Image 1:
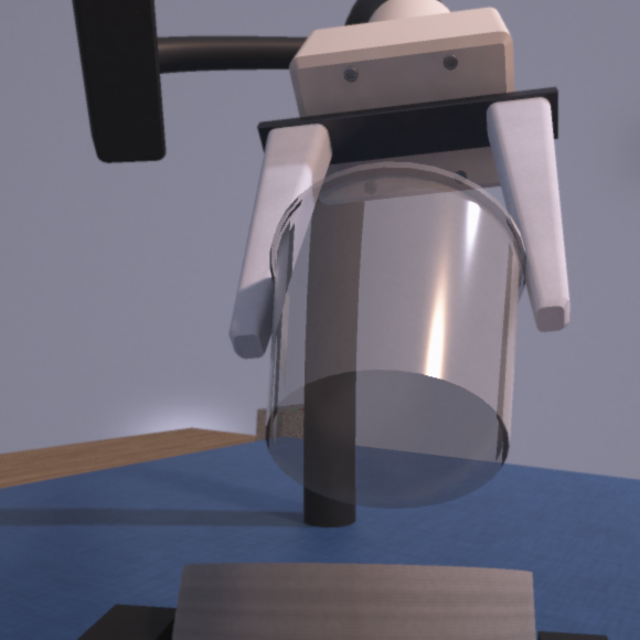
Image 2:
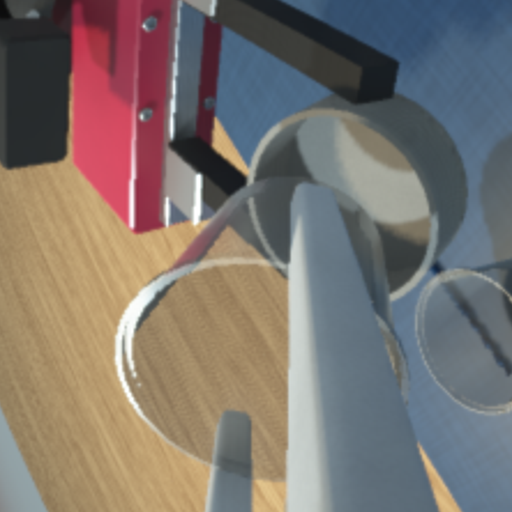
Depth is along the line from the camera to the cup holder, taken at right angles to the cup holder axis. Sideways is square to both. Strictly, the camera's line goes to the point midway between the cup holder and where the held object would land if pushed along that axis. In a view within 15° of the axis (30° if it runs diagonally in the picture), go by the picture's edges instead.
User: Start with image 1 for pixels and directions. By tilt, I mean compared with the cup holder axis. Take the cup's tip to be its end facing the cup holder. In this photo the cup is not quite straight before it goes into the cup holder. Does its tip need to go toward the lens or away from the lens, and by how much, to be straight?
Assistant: Away from the lens, 22°
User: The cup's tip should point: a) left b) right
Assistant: b
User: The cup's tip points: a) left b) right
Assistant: a
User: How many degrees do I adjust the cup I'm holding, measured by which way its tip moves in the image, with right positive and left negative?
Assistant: 2°
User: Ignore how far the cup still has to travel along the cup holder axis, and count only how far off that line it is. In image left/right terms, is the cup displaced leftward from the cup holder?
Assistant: No
